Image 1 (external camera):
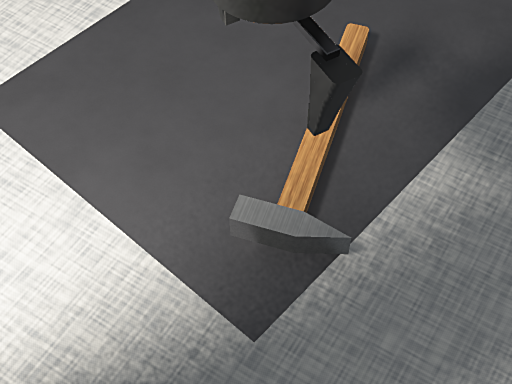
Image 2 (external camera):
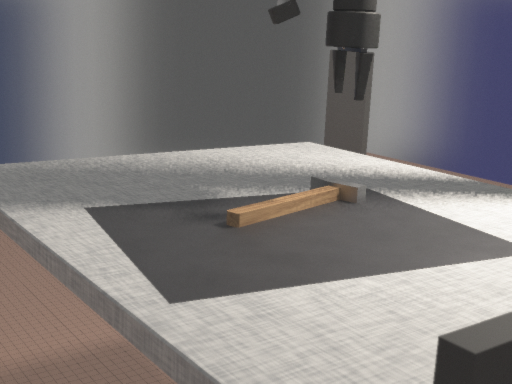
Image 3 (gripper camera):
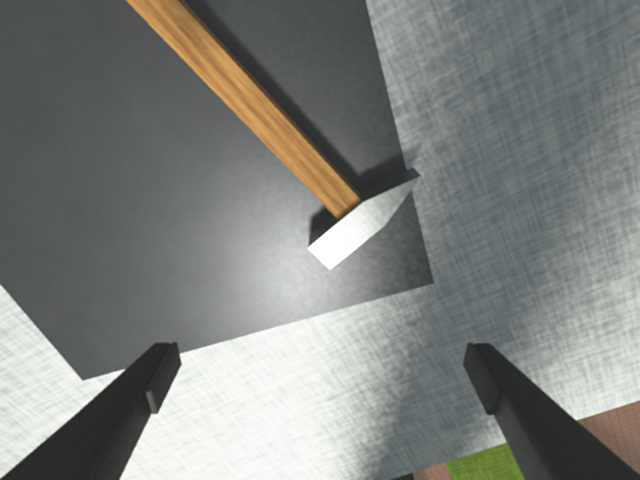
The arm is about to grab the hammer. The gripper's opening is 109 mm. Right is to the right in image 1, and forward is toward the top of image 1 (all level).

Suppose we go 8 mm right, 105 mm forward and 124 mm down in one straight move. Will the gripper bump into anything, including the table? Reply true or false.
false
